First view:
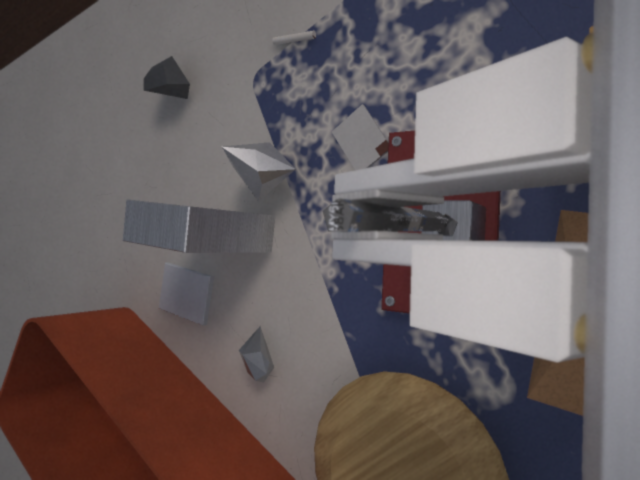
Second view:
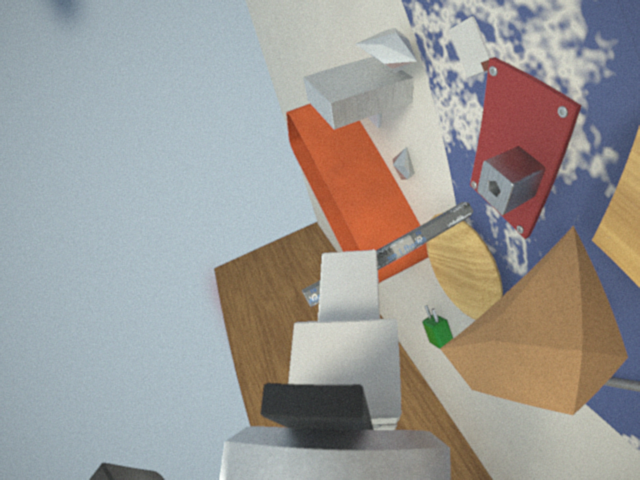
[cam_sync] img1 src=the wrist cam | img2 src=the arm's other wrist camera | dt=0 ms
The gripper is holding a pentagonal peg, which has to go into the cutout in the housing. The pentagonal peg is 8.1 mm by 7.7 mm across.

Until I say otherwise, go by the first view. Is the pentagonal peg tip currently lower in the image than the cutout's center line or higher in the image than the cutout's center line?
Higher

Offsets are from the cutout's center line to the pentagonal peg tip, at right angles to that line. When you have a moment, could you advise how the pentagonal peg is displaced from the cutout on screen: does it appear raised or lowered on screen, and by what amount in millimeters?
Raised, 0.9 mm

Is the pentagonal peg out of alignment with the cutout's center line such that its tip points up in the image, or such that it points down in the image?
Up

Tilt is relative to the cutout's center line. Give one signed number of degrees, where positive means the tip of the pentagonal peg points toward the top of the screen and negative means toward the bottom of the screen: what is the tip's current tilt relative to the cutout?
2

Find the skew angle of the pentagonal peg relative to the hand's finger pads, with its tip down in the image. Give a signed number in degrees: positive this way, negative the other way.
-2

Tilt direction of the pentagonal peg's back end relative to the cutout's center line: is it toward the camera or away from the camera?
Toward

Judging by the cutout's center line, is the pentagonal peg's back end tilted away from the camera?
No

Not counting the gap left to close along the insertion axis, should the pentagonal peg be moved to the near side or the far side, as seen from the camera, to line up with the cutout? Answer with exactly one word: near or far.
far
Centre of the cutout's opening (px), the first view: (445, 226)
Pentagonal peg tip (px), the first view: (438, 222)
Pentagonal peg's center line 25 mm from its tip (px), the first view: (419, 221)
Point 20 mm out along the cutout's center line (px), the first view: (431, 223)
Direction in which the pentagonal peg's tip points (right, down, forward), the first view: [0.49, -0.02, 0.87]
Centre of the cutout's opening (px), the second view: (493, 188)
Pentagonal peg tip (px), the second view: (468, 208)
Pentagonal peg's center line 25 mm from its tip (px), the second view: (428, 231)
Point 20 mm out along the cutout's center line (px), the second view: (465, 202)
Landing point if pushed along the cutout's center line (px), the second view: (498, 192)
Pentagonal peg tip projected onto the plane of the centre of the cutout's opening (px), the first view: (453, 225)

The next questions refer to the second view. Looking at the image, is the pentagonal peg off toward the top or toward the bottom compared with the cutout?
It's off toward the bottom of the image.

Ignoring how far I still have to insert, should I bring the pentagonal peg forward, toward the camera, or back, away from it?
I should bring it back.

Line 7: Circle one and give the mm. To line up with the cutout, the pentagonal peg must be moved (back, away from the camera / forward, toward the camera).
Back, away from the camera, 2.3 mm
